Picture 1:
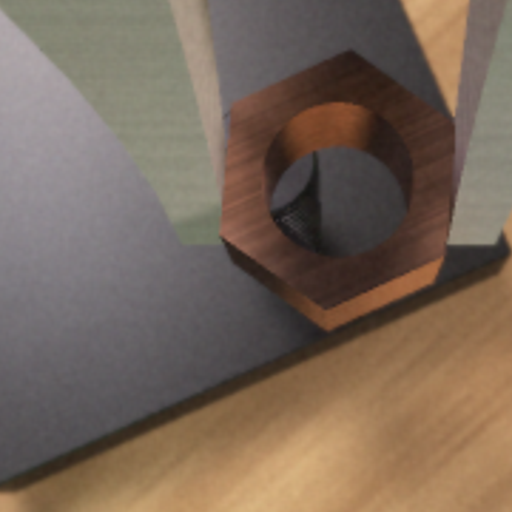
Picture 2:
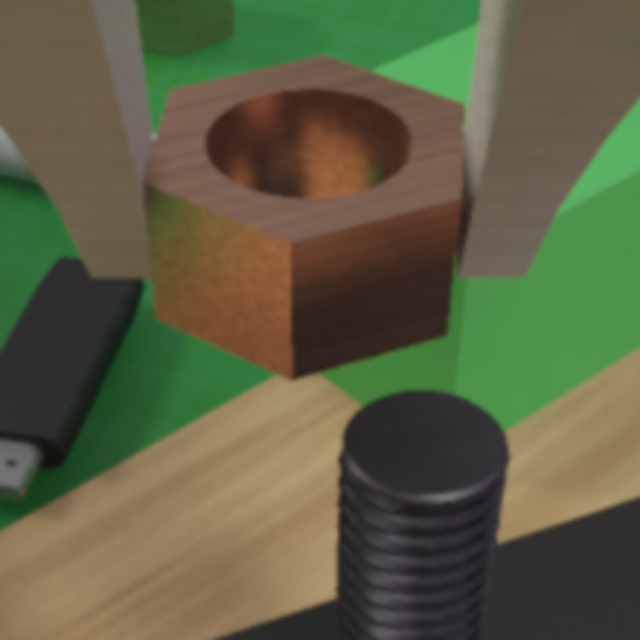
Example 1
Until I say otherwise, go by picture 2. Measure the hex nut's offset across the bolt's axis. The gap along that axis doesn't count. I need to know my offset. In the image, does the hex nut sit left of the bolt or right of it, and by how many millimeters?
Left of it, 8.4 mm

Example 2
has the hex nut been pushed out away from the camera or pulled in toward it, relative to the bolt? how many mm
pushed out away from the camera, 7.5 mm
